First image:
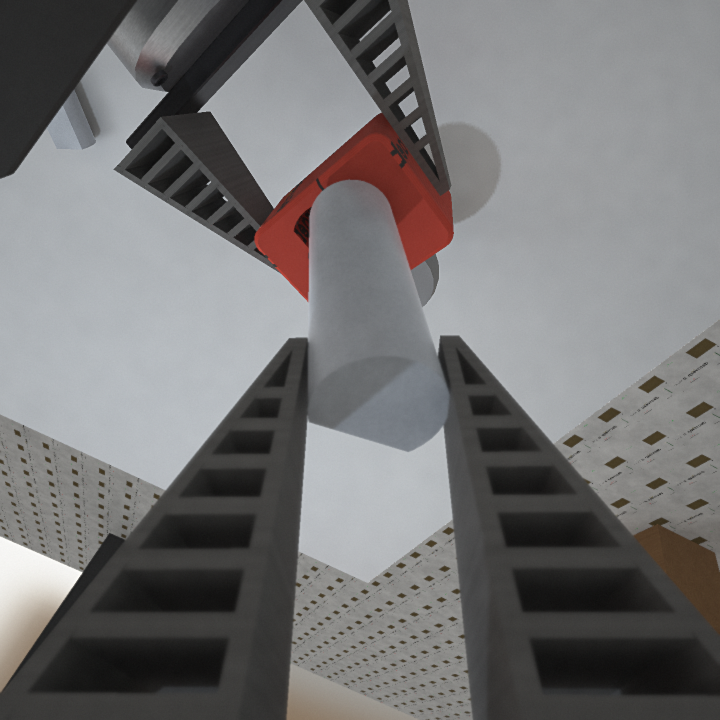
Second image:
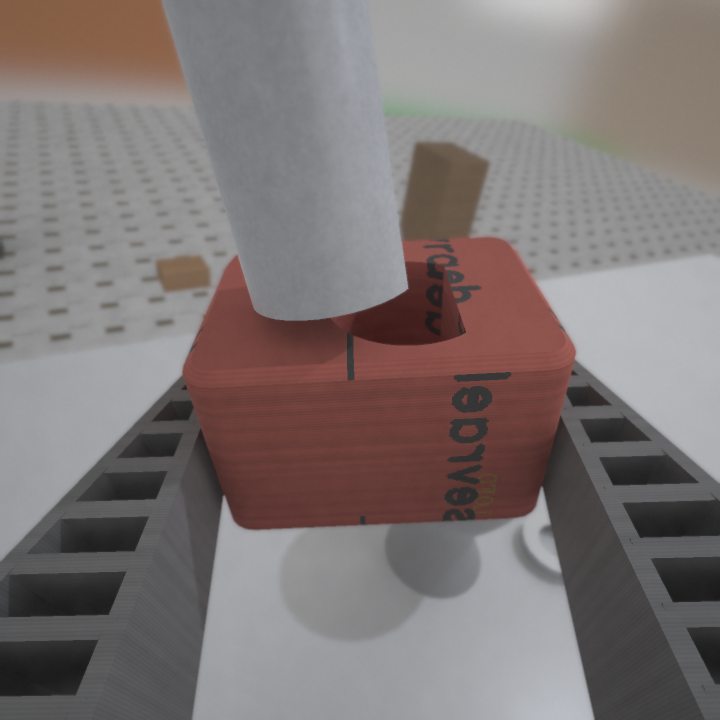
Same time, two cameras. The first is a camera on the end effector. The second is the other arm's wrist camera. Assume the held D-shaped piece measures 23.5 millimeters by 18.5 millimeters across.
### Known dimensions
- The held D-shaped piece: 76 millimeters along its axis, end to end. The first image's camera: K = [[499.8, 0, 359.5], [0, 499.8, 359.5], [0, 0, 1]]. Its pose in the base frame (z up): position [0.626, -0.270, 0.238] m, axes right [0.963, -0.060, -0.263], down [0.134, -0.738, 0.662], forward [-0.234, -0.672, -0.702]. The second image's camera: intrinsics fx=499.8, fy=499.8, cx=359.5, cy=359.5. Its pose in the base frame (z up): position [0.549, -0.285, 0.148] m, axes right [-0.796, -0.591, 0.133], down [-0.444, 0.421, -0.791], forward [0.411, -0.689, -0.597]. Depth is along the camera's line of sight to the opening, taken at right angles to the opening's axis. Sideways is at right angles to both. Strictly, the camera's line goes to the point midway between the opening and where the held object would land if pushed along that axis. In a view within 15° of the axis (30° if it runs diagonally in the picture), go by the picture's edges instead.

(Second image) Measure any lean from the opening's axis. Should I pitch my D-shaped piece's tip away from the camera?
Yes.
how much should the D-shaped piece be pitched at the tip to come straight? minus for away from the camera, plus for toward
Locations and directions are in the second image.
-9°
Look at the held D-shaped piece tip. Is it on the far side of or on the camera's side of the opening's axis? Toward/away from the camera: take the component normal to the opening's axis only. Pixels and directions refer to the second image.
Camera's side
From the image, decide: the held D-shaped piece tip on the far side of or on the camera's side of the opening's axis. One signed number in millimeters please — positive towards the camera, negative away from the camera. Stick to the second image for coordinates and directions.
2.5
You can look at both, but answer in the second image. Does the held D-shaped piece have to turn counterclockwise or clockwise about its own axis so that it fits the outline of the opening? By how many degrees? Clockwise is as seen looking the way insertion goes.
Clockwise, 23 degrees
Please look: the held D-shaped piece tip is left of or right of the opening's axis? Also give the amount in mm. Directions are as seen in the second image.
Left, 10.3 mm
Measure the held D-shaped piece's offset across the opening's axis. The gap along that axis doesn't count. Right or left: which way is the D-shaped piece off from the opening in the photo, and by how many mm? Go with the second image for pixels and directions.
Left, 10.3 mm
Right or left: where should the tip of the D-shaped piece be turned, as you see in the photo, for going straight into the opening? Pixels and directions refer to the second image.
left
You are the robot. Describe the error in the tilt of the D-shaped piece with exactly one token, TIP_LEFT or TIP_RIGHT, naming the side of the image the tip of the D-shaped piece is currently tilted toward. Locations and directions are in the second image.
TIP_RIGHT
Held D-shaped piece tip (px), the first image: (351, 221)
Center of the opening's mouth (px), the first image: (332, 242)
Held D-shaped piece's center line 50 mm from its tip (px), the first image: (366, 321)
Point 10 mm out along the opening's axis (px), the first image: (326, 256)
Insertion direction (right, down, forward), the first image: [0.13, -0.58, 0.80]
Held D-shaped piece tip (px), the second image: (334, 284)
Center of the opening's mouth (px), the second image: (406, 298)
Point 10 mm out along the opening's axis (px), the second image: (407, 235)
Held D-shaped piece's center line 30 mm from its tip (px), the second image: (281, 35)
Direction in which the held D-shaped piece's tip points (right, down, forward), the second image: [0.18, 0.87, 0.46]
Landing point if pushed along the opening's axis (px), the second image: (337, 310)
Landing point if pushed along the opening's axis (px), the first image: (353, 216)
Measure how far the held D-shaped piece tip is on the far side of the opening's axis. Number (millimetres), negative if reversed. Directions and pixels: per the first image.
-10.3
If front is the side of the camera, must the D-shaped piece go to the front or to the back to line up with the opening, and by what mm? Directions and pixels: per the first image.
To the back, 10.3 mm.
